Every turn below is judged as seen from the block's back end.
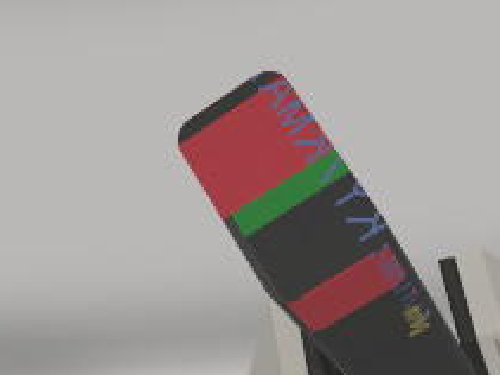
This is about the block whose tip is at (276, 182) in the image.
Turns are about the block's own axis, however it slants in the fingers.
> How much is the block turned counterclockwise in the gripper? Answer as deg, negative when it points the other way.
-18
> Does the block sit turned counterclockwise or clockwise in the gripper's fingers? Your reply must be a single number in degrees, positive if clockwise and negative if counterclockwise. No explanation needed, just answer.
18
